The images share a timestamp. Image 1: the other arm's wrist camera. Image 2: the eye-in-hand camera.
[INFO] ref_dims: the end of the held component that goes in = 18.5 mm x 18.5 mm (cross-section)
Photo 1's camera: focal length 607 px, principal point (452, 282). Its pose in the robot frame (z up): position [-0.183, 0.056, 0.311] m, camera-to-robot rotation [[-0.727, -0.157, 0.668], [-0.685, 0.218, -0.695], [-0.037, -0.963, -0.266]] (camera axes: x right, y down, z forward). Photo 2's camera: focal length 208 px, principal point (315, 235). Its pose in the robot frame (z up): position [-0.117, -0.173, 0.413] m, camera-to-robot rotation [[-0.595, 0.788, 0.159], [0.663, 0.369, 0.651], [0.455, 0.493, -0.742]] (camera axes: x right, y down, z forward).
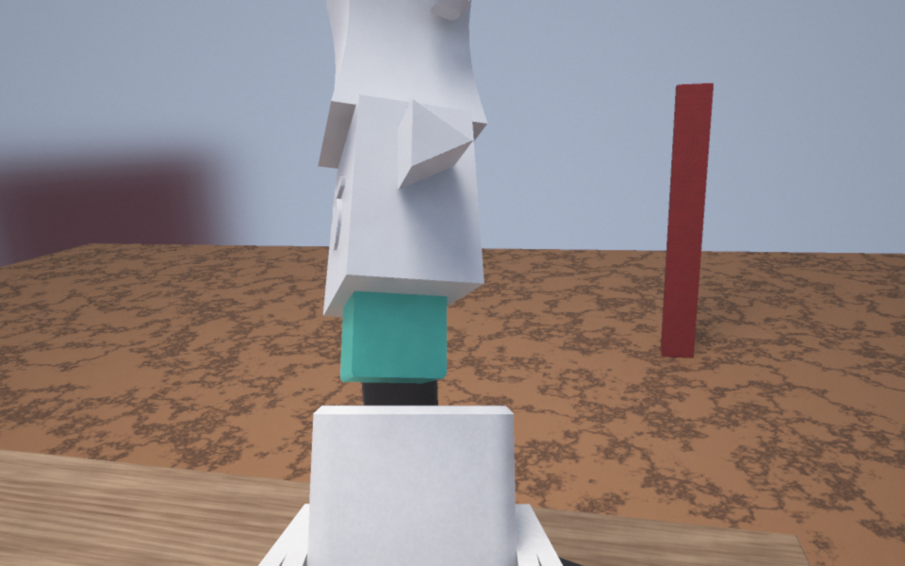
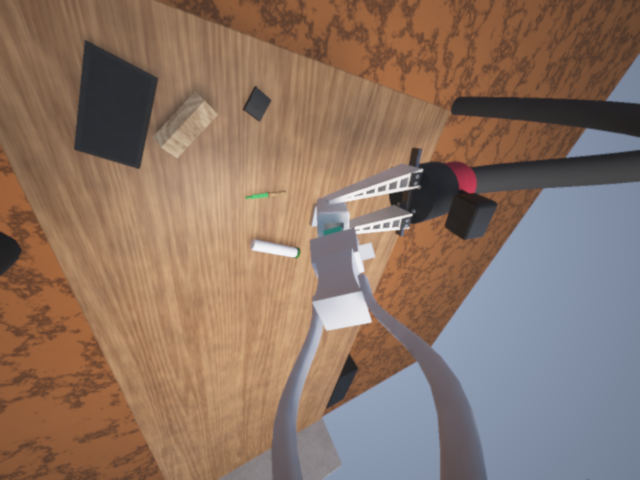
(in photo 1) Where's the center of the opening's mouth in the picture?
(399, 406)

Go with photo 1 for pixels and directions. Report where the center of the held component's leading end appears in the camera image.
(390, 380)

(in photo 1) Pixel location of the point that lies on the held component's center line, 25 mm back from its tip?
(393, 261)

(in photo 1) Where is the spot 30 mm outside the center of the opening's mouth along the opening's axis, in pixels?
(401, 261)

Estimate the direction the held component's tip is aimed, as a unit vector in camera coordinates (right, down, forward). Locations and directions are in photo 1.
[0.00, 0.98, -0.22]

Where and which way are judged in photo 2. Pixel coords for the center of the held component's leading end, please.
(334, 235)

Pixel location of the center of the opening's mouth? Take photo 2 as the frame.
(334, 230)

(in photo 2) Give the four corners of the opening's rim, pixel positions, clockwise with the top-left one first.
(324, 222), (343, 222), (343, 238), (324, 239)

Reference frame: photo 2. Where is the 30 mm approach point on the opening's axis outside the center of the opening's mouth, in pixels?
(336, 247)

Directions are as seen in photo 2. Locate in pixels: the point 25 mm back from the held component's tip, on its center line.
(335, 249)

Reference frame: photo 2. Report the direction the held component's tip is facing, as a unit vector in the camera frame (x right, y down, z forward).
[0.02, -0.54, 0.84]

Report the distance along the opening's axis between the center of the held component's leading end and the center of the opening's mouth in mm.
5.2 mm

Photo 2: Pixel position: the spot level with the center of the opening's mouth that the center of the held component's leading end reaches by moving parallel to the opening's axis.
(333, 232)

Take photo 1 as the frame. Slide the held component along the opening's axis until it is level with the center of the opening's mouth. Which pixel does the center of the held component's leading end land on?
(390, 406)

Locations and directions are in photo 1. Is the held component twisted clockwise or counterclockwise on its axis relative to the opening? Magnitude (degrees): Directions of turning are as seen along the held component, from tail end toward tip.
counterclockwise, 17 degrees

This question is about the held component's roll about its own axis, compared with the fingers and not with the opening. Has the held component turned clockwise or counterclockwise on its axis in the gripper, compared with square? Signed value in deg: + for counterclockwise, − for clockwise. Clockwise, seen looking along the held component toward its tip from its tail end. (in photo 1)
-15

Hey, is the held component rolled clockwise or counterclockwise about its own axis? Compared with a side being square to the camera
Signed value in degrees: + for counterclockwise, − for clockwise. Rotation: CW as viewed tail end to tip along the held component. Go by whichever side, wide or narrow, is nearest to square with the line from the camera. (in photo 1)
11

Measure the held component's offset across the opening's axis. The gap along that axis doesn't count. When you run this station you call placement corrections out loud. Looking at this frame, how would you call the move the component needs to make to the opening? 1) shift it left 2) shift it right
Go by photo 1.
2

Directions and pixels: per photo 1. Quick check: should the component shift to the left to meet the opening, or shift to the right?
It should shift to the right.
